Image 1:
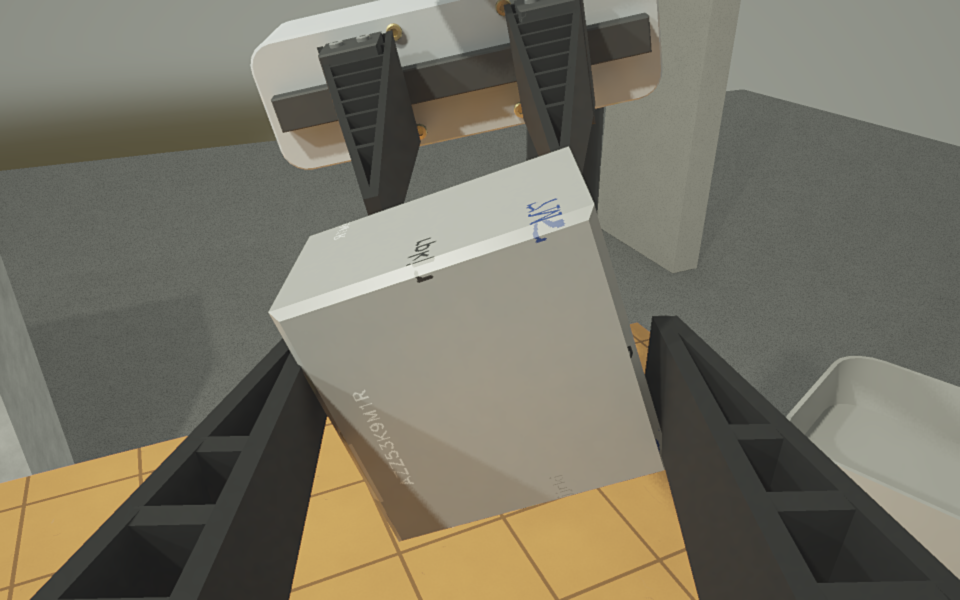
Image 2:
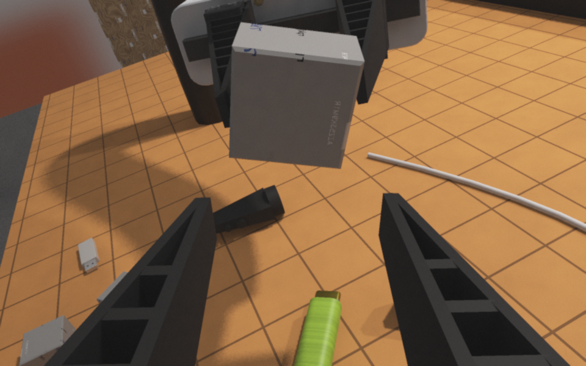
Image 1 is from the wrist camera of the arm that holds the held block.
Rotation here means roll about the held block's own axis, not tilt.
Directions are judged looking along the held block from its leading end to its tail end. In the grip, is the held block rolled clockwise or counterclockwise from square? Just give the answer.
clockwise
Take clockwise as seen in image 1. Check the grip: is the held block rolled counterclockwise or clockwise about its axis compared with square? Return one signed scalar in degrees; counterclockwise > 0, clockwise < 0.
18.2
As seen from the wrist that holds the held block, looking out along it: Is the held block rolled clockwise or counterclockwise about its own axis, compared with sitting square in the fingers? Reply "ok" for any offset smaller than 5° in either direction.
counterclockwise
